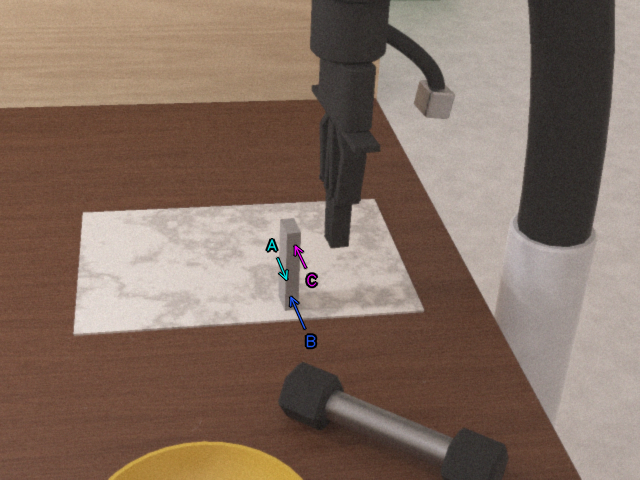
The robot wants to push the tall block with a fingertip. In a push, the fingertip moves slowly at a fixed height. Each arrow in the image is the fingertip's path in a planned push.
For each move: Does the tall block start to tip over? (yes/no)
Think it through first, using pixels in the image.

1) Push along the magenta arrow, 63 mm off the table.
Center of mass: (289, 264)
Path: (305, 267) to (295, 246)
The push is 63 mm up, and the edge of the base is 13 mm past the center of mass.
Tipping takes table friction over about 0.2, and most tables have more.
Answer: yes
